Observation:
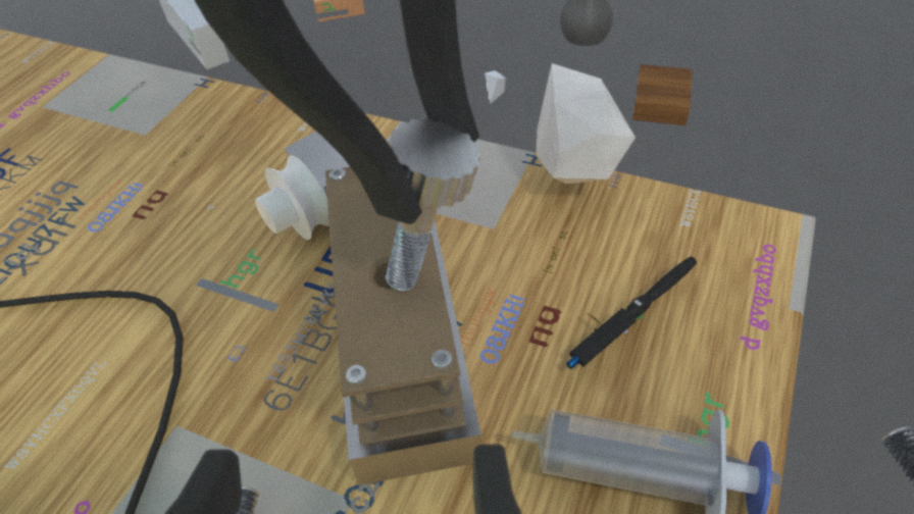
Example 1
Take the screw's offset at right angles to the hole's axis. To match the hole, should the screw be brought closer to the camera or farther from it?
Farther
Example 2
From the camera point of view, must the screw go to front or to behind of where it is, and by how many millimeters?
To behind, 6 mm
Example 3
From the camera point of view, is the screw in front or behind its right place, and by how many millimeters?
In front, 6 mm
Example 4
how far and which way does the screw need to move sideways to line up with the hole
3 mm left
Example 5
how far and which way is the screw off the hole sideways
3 mm right
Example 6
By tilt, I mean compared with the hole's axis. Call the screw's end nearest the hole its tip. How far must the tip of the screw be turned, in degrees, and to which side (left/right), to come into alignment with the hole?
16 degrees, right
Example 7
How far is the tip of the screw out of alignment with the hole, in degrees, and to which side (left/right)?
16 degrees, left
